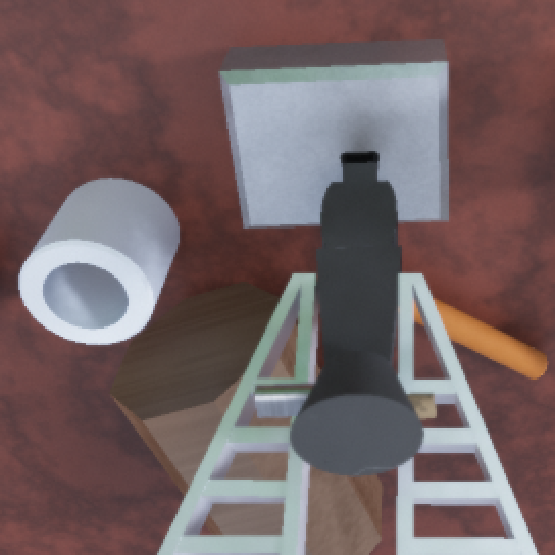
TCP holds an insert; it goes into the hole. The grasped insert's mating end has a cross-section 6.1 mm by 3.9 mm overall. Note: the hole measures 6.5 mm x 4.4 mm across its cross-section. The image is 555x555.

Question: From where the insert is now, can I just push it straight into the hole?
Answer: Yes. It's lined up and straight, so push it straight in.

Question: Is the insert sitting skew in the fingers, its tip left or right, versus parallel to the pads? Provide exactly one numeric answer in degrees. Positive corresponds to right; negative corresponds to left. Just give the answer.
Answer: -3

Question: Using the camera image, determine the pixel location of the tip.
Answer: [360, 172]

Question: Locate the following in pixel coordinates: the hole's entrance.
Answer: [360, 163]

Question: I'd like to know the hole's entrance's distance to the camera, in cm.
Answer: 14.5 cm

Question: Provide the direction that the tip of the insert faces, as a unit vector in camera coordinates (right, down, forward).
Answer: [-0.03, -0.49, 0.87]

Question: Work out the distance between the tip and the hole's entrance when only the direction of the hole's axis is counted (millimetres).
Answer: 3

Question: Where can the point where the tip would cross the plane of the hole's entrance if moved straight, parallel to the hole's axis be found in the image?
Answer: [361, 163]
